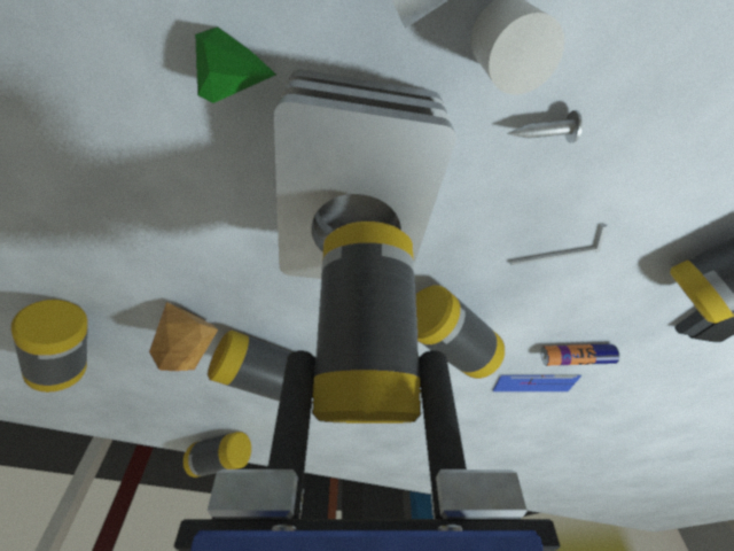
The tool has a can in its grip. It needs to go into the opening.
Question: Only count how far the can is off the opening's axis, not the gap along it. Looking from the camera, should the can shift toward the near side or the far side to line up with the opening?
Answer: Far side
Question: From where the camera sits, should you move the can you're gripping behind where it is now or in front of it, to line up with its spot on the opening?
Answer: Behind
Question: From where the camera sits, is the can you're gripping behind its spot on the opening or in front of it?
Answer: In front
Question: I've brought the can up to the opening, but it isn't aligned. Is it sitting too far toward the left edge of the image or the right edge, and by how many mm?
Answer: The right edge, 4.9 mm
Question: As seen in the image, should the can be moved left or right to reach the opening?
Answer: Left
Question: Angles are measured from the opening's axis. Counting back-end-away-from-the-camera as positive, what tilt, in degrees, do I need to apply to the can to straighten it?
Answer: -20 degrees
